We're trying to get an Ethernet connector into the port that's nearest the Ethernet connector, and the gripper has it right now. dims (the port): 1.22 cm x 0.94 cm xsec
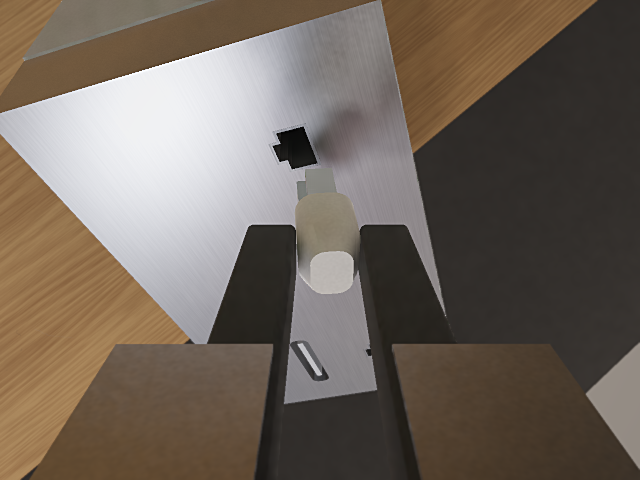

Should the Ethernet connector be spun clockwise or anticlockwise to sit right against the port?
anticlockwise

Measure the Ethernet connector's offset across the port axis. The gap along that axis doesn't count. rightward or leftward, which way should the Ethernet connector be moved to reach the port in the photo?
leftward

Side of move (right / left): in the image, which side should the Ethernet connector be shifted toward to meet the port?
Left

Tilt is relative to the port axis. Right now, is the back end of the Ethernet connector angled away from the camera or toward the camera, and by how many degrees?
Toward the camera, 10 degrees

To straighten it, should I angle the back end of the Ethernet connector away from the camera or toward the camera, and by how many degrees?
Away from the camera, 10 degrees

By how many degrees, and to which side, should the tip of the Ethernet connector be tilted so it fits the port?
4° to the right

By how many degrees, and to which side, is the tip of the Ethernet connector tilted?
4° to the left

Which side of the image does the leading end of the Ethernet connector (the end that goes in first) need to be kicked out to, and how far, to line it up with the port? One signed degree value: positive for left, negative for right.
-4°

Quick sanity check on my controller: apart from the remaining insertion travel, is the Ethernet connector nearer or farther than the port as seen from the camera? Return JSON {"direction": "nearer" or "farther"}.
{"direction": "farther"}

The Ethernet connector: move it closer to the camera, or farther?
Closer
